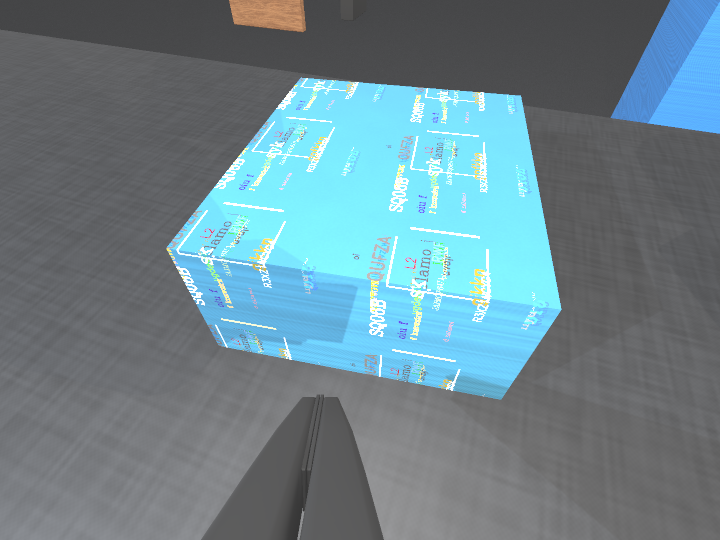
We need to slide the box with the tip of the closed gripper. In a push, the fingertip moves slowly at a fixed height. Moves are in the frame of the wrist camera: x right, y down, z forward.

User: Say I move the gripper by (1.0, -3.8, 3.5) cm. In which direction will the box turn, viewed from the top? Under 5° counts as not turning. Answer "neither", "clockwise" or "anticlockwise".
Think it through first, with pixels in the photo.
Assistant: The push goes from (320, 410) to (358, 264).
In the photo, it goes mostly up.
The center of mass is at (383, 209). Projected to the push's height, it's at (384, 182).
The push's line passes through the center of mass.
Pushing up, through the center of mass, slides it with almost no turn.
Answer: neither
